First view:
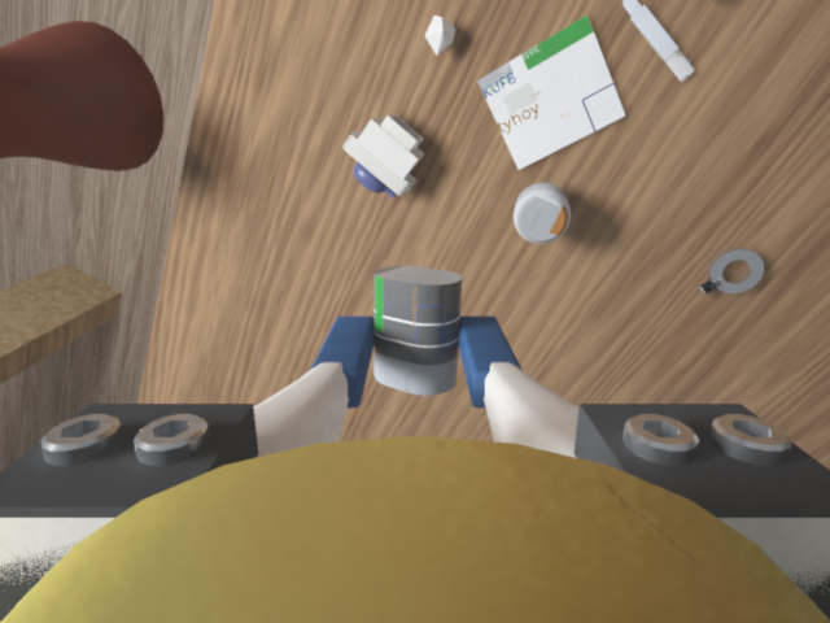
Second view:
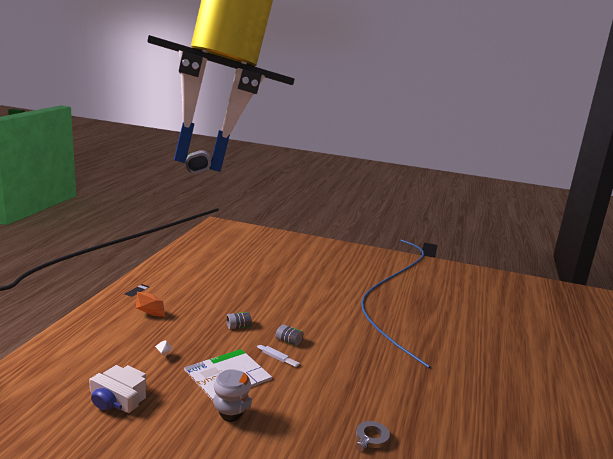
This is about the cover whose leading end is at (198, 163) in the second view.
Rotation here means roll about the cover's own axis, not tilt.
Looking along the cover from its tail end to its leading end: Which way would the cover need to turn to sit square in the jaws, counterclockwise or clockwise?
counterclockwise
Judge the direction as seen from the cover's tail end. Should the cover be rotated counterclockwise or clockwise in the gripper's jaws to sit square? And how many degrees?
31 degrees counterclockwise
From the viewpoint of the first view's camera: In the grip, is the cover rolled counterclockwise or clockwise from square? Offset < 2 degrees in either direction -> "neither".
clockwise
